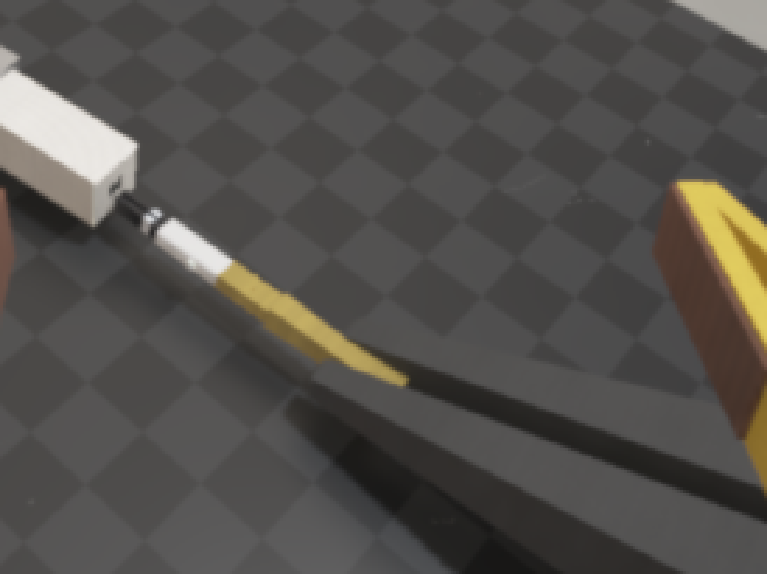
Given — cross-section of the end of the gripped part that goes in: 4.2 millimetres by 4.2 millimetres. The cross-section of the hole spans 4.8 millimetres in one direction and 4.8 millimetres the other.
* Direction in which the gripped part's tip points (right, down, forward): [-0.77, -0.51, 0.37]
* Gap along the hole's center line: 1.5 mm
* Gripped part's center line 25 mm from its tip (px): (198, 255)
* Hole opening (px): (115, 186)

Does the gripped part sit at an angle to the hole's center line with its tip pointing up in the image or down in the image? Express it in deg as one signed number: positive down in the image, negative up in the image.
-3

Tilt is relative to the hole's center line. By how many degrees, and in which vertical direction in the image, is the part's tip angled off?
3° up

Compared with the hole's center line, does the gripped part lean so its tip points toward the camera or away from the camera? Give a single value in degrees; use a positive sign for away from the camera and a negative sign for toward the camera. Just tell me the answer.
2

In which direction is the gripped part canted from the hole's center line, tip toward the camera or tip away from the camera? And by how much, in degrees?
2° away

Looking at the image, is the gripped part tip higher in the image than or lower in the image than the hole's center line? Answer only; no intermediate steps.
Lower

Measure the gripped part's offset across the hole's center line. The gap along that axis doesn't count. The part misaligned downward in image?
Yes

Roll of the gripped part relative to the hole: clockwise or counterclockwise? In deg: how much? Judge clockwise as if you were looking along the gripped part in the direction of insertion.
Hard to tell from this view: probably between 74° clockwise and 0°. I'd look again from closer, or from another side.
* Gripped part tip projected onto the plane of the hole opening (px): (113, 195)
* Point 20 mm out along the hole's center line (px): (182, 227)

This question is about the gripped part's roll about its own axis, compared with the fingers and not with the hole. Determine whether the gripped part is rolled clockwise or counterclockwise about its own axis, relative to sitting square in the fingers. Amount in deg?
Hard to tell from this view: probably between 68° clockwise and 6° counterclockwise. I'd look again from closer, or from another side.
